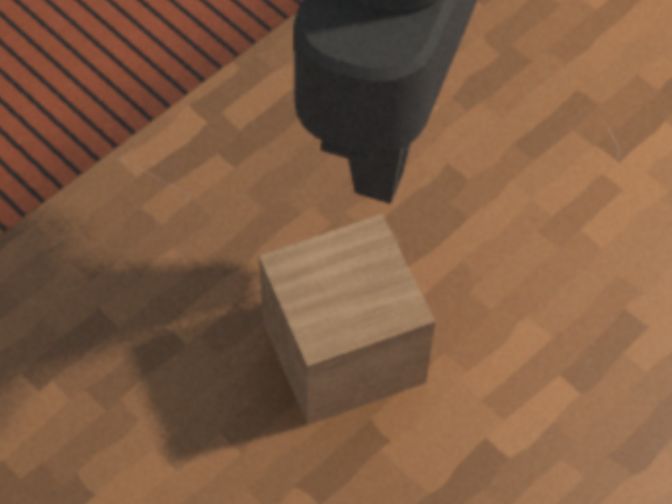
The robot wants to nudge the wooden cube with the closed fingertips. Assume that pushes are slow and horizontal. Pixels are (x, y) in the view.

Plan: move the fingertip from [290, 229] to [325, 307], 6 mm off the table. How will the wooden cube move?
It slides along with almost no turn.
